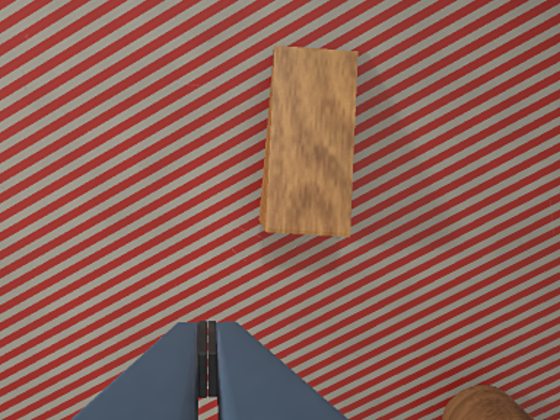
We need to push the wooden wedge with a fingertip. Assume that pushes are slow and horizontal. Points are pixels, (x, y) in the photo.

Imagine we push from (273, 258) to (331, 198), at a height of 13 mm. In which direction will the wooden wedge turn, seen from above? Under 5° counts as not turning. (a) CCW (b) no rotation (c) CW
a
